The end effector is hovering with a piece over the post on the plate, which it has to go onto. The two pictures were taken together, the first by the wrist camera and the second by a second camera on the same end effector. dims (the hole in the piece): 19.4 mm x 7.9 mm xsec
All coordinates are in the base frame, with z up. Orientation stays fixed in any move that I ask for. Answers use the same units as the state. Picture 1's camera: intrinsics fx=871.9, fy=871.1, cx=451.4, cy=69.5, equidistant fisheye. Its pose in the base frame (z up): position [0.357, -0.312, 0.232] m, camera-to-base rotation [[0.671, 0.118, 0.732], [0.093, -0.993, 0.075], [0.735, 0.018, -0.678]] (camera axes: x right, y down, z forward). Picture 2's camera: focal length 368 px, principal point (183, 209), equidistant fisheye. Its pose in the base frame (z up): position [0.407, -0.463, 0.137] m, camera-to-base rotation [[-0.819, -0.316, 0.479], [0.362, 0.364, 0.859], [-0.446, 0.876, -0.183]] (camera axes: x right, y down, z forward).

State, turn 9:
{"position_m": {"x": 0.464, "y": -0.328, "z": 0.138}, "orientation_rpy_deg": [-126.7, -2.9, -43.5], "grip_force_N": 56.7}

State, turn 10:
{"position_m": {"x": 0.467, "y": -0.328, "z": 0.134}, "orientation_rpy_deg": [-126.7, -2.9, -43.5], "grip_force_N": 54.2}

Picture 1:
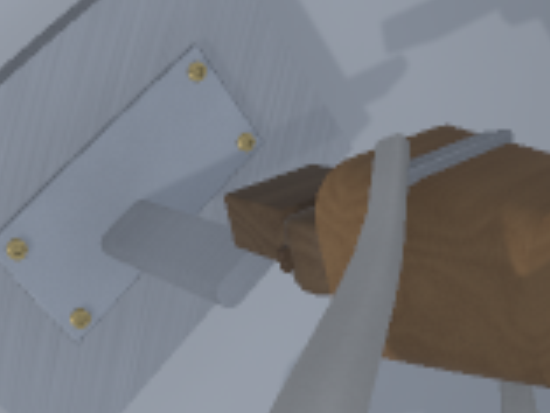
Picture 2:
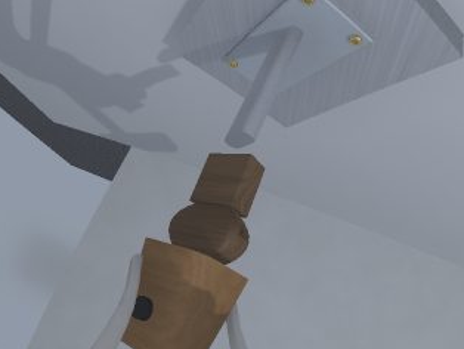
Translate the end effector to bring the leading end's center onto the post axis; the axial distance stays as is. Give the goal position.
{"x": 0.463, "y": -0.343, "z": 0.134}
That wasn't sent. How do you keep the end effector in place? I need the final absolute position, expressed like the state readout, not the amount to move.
{"x": 0.467, "y": -0.328, "z": 0.134}
